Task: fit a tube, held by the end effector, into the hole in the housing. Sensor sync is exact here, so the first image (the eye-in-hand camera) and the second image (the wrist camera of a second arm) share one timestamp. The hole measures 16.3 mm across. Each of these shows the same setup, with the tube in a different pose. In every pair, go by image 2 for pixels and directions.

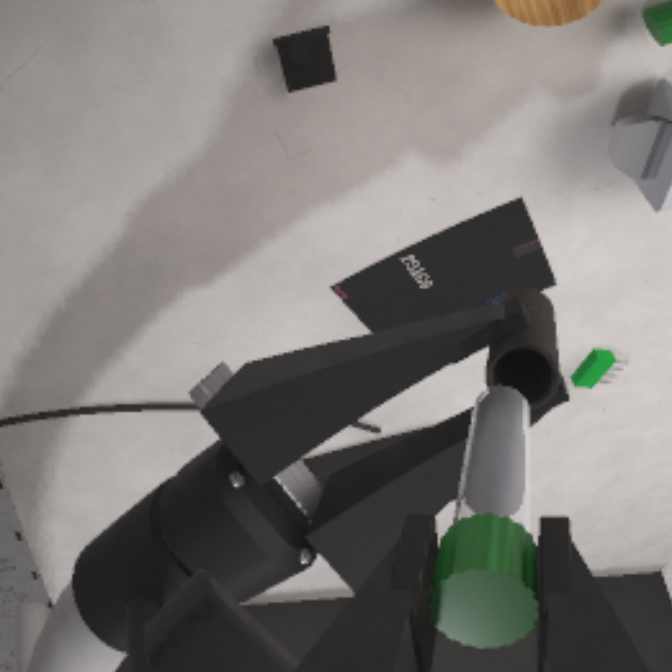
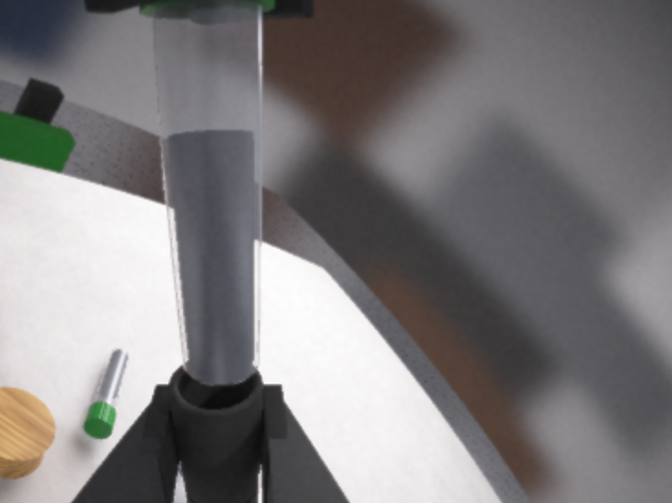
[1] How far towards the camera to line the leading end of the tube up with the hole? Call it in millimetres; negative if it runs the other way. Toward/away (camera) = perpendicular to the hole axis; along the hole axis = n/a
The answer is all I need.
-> -7
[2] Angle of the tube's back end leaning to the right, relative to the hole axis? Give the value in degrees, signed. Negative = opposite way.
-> -1
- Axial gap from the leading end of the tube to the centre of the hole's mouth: 10 mm

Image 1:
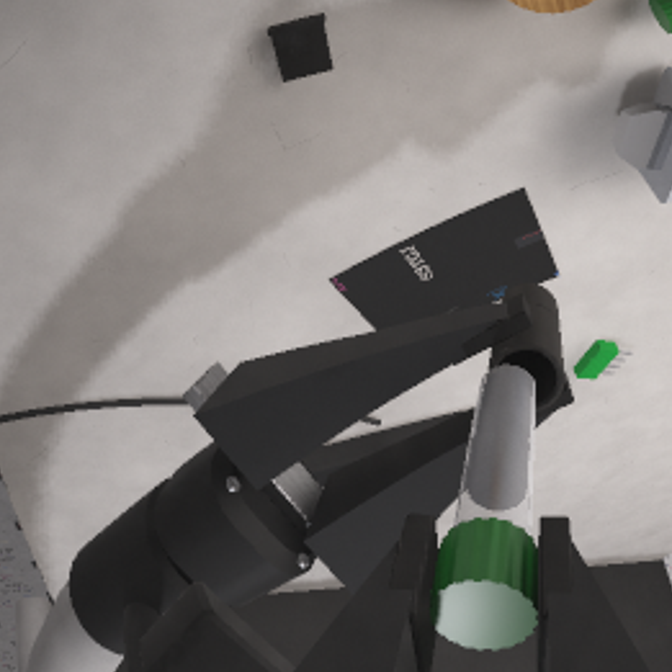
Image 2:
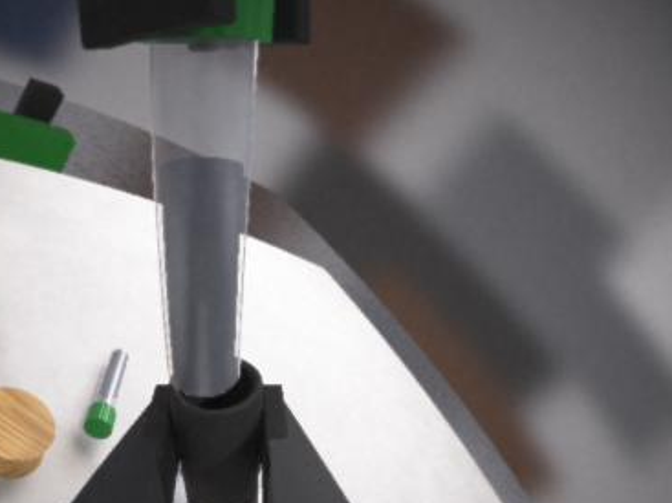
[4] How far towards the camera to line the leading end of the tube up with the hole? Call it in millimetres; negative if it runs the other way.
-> -4
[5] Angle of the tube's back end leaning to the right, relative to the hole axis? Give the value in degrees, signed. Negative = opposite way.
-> +2
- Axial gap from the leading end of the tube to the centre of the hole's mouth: 5 mm
